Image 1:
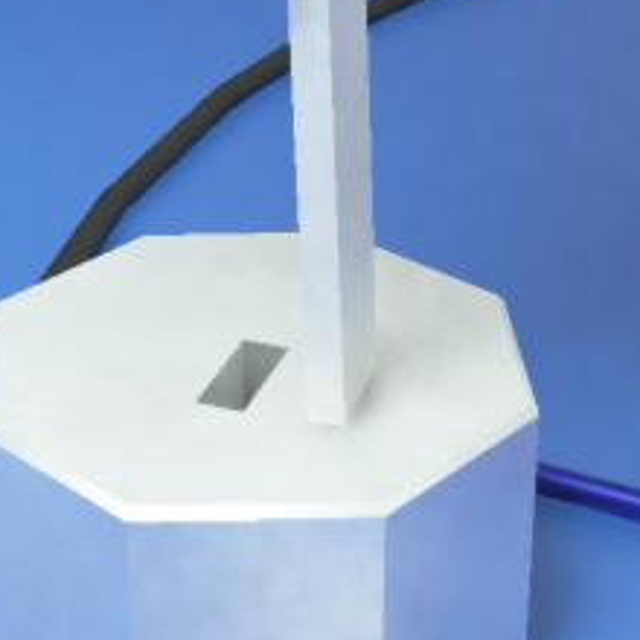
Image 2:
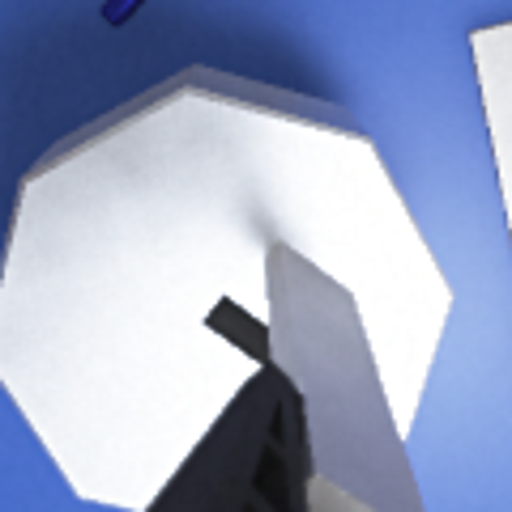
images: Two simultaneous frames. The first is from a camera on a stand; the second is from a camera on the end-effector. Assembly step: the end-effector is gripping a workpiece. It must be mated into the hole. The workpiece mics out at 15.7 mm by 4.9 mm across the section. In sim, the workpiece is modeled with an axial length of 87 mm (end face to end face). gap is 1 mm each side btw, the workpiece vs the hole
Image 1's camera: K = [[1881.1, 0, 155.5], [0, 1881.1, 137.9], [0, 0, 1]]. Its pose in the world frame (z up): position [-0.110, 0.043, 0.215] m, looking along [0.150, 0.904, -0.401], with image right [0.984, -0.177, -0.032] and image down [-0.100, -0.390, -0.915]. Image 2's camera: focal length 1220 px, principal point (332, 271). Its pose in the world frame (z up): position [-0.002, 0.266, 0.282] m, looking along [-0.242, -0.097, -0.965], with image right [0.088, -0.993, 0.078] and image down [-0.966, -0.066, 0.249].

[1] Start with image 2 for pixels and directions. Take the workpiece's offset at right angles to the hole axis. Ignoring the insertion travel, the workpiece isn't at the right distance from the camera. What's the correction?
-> Move it farther from the camera.
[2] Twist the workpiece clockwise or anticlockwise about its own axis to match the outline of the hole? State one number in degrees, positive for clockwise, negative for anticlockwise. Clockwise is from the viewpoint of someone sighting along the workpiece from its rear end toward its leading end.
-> 2
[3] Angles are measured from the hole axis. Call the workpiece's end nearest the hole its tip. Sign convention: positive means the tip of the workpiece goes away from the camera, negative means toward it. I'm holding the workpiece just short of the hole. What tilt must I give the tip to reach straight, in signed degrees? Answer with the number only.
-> 3
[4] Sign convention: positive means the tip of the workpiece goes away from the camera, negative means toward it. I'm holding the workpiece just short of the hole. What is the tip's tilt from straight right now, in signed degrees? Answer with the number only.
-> -3
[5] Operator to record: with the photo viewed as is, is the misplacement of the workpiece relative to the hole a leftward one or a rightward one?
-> Rightward
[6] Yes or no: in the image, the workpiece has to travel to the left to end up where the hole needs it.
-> Yes
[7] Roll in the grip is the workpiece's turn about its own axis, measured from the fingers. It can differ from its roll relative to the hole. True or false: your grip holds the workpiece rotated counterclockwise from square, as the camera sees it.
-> True
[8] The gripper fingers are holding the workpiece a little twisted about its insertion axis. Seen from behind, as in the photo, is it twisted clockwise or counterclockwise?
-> Counterclockwise
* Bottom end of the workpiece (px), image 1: (343, 393)
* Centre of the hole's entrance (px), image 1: (243, 374)
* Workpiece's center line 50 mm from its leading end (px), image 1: (329, 41)
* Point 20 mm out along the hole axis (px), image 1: (241, 242)
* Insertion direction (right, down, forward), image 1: [0.03, 0.92, 0.40]
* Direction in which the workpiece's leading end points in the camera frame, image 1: [0.07, 0.91, 0.41]
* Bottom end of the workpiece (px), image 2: (308, 275)
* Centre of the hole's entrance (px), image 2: (253, 337)
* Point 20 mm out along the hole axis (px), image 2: (255, 376)
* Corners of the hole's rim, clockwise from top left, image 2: (224, 291), (306, 352), (281, 382), (199, 322)
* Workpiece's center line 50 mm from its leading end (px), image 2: (332, 389)
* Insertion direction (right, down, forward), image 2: [-0.08, -0.25, 0.97]
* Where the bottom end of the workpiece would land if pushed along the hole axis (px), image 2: (308, 275)
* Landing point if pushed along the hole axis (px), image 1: (343, 396)
